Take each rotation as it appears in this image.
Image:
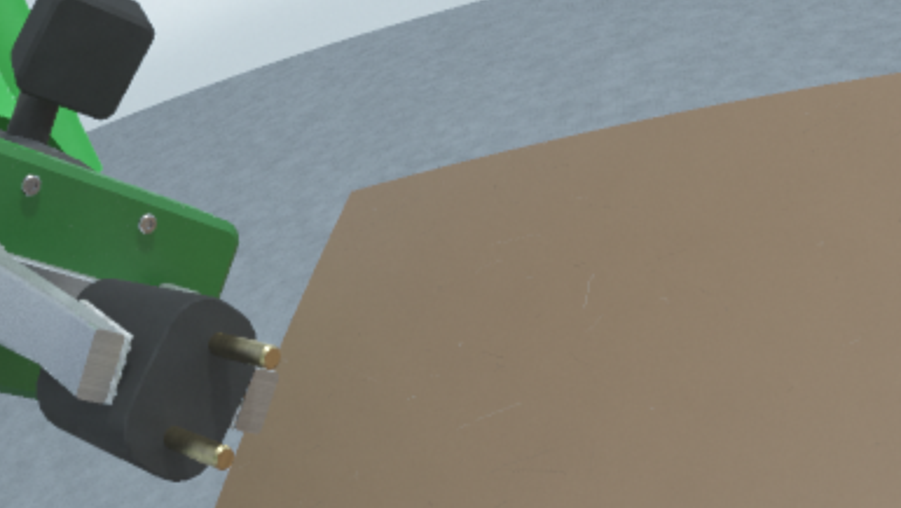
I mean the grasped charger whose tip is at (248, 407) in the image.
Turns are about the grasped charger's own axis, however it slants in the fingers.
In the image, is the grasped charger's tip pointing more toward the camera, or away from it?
Toward
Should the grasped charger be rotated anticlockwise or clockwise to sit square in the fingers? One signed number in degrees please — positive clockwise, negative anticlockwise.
-15
